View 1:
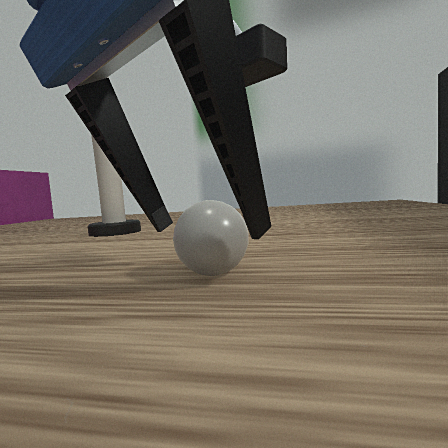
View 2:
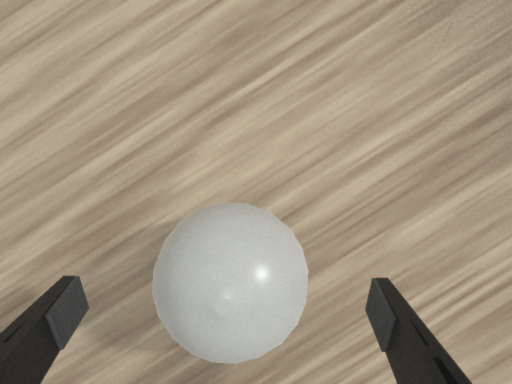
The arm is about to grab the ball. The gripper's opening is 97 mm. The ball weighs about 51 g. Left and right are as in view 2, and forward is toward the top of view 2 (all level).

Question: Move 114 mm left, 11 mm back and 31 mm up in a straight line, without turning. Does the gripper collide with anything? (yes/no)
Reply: yes
